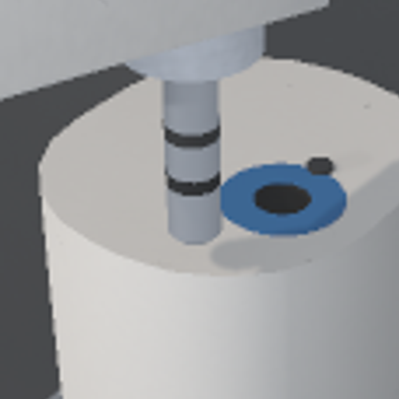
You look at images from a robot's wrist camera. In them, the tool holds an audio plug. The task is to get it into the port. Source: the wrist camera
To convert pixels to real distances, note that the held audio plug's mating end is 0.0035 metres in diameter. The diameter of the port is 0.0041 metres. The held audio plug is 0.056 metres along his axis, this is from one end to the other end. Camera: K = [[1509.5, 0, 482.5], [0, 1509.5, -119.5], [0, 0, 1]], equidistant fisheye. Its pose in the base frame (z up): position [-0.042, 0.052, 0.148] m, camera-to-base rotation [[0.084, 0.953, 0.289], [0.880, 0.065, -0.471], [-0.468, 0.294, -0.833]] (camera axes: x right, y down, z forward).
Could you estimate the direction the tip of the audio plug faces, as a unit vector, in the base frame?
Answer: [0.99, -0.17, 0.00]
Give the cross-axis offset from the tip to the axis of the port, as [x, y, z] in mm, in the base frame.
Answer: [0.1, 0.4, -9.5]
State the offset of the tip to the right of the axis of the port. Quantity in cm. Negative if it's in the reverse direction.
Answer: -0.59
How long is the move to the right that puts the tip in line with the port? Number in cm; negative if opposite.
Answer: 0.59
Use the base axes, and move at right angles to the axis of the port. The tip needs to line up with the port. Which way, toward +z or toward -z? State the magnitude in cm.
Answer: 0.95 cm -z
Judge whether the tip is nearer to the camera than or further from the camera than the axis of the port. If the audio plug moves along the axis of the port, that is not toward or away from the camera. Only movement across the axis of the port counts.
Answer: nearer
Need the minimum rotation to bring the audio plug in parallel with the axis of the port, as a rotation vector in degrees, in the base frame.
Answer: [0, 0, 0]
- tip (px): (195, 234)
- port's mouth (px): (282, 198)
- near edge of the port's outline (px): (283, 215)
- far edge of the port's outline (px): (281, 182)
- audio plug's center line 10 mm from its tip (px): (191, 102)
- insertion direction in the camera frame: [-0.07, 0.93, 0.37]
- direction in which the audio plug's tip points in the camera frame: [-0.07, 0.93, 0.37]
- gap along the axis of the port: 0.22 cm
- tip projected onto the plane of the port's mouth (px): (196, 261)
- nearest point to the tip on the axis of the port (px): (282, 173)
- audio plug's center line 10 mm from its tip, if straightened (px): (191, 102)
